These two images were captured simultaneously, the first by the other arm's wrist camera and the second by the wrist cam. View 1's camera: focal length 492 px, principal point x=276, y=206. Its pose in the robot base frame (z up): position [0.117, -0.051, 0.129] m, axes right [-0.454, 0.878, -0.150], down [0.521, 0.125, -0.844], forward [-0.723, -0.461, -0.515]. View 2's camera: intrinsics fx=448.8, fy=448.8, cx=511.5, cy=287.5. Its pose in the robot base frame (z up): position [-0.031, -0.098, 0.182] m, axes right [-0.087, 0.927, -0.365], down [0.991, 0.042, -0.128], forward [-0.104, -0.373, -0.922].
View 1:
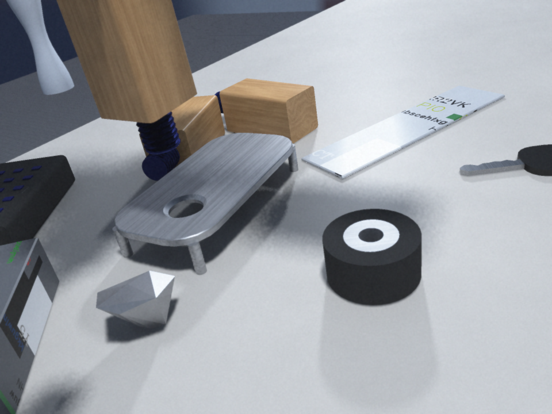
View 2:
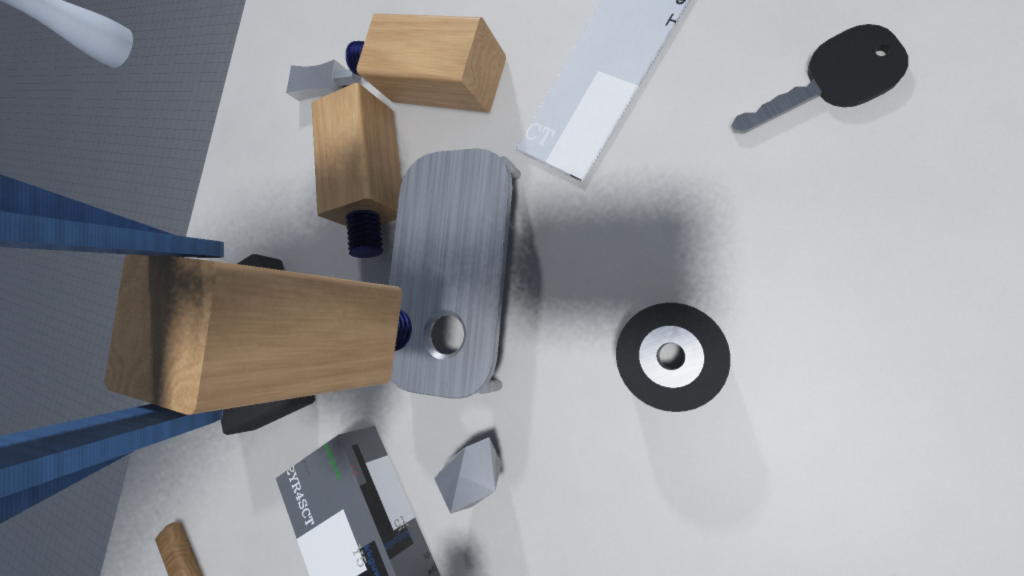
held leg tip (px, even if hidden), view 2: x=394, y=329
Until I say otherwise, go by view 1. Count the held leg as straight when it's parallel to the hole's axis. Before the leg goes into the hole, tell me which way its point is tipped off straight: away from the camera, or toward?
Away
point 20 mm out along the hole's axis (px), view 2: x=416, y=332
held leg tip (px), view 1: x=163, y=146
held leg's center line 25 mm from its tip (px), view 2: x=344, y=329
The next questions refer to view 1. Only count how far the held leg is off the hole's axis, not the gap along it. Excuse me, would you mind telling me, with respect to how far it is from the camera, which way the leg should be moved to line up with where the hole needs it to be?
Nearer the camera
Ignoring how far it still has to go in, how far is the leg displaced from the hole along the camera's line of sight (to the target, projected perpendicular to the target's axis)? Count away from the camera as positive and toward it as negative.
+3 mm
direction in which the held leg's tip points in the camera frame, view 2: [0.37, 0.09, 0.93]
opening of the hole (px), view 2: x=444, y=334
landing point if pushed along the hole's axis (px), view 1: x=180, y=204
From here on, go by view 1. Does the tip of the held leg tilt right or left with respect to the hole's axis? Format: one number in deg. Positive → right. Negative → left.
2
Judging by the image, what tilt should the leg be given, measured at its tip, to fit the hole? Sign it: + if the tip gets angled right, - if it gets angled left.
-2°
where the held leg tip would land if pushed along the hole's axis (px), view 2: x=437, y=332
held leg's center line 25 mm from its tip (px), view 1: x=145, y=91
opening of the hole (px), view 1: x=185, y=205
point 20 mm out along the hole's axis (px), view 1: x=173, y=167
